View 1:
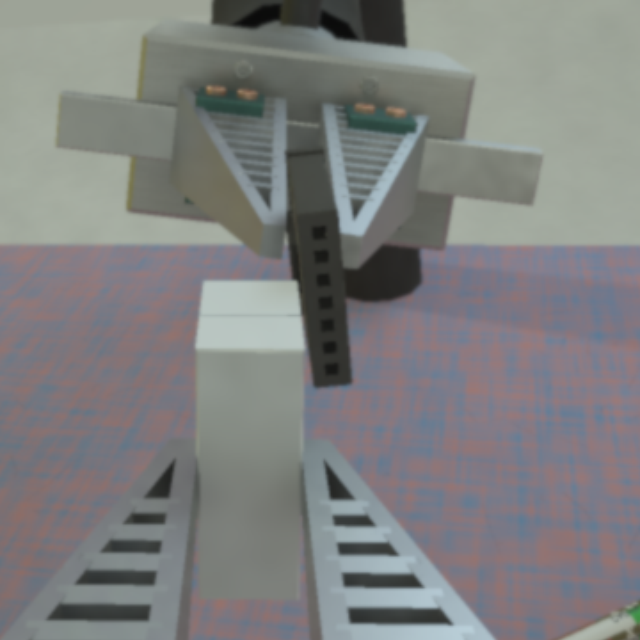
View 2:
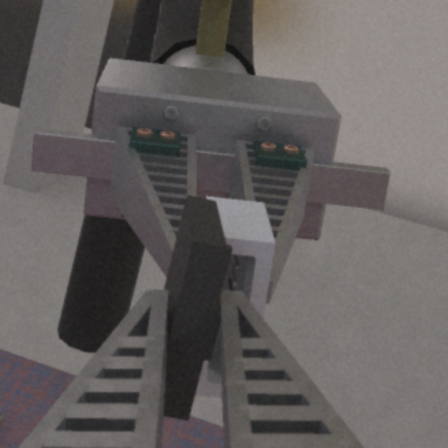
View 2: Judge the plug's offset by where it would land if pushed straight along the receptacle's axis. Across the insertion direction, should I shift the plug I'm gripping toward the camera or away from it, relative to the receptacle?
I should shift it away from the camera.
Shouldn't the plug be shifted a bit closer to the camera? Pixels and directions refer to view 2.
No
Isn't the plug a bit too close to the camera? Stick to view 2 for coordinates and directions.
Yes
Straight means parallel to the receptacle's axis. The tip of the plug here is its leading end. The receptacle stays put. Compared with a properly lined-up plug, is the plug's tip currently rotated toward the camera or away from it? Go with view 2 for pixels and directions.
The tip is rotated 4° away from the camera.
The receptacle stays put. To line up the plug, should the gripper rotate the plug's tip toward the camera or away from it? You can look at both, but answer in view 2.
Rotate the tip 4° toward the camera.
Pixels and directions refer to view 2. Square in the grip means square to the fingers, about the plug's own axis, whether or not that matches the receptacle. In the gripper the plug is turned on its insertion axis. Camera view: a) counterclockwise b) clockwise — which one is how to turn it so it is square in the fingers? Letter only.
a
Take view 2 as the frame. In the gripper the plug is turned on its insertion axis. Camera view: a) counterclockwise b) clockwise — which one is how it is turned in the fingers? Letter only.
b
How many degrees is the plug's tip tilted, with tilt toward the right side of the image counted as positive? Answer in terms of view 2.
-2°
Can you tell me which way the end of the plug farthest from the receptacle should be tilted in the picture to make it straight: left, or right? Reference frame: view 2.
Left
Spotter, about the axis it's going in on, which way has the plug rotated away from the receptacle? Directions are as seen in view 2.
Clockwise
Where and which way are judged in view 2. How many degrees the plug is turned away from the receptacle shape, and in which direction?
6° clockwise
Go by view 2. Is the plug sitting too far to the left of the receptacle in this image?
Yes
